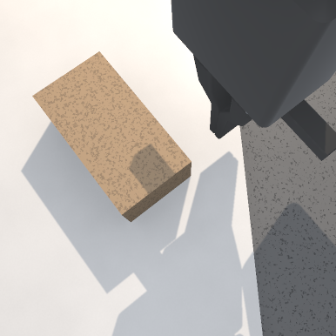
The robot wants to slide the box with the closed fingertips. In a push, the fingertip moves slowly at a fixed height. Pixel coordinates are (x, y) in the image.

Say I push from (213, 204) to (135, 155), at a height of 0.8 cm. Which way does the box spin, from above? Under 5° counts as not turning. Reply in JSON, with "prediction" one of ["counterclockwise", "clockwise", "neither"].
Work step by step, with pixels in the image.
In the image, it goes mostly left.
The center of mass is at (115, 138). Projected to the push's height, it's at (117, 142).
The push's line passes through the center of mass.
Pushing left, through the center of mass, slides it with almost no turn.
Answer: {"prediction": "neither"}
